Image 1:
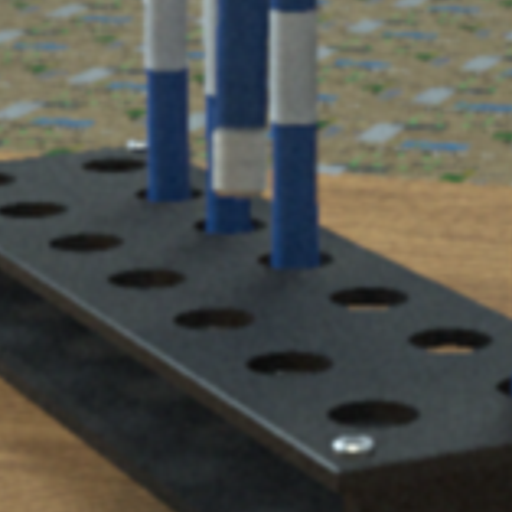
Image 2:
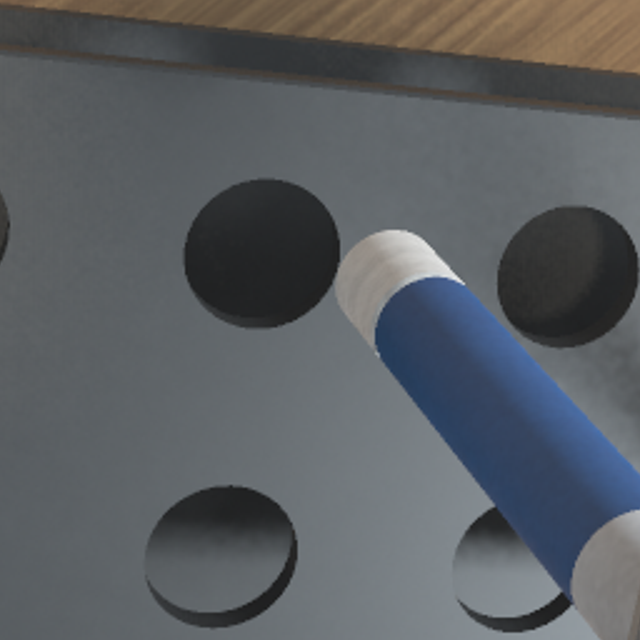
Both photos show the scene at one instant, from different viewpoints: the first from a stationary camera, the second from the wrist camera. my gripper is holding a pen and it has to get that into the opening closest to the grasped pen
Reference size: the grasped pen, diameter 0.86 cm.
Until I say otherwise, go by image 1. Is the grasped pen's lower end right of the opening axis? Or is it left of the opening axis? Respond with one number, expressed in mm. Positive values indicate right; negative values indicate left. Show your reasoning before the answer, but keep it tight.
Leading end at (239, 195), opening at (289, 363)
Gap along the axis ≈ 27.9 mm
Pushed straight in, it lands at (241, 362)
Its miss has a component of 47.5 px left
Scale that way ≈ 6.17 px/mm
Offset = 47.5 / 6.17 = 7.7 mm
Answer: -7.7
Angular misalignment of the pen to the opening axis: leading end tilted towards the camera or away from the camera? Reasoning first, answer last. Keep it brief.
If it were straight, the pen would be seen about 77° from end-on
It's seen about 86° from end-on
Its rear end leans 86 - 77 = 9° away from the camera, so its leading end points towards the camera
Answer: towards
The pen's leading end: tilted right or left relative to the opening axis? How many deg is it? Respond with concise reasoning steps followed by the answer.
Leading end at (239, 195)
20 mm back along its center line: (242, 69)
If it were straight, that would be at (237, 72)
The difference has a component of 4.2 px right
At about 6.31 px/mm, that's 4.2 / 6.31 = 0.7 mm
Its rear end leans asin(0.7 / 20) = 2° that way, so its leading end points left
Answer: 2° left
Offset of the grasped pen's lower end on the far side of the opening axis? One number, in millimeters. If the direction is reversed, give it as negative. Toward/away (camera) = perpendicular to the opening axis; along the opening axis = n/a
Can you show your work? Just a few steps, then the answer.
Image 1: leading end at (239, 195), opening at (289, 363)
Image 2: leading end at (383, 275), opening at (262, 254)
Let g be the gap along the axis, d the offset away from image 1's camera, and s the offset to the right in image 1
s ≈ -7.7 mm
In image 1 it looks 27.0 mm out along the axis: 0.96 g + 0.29 d = 27.0
In image 2 it looks 6.3 mm out along the axis: 0.31 g + 0.83 d + 0.46 s = 6.3
Solving: g = 27.7 mm, d = 1.5 mm
Answer: 1.5
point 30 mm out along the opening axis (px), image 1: (287, 183)
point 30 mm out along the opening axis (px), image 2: (321, 355)
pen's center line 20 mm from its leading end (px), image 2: (470, 378)
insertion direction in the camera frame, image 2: [-0.33, -0.22, 0.92]
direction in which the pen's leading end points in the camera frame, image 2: [-0.43, -0.33, 0.84]
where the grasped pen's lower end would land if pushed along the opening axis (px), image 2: (320, 191)
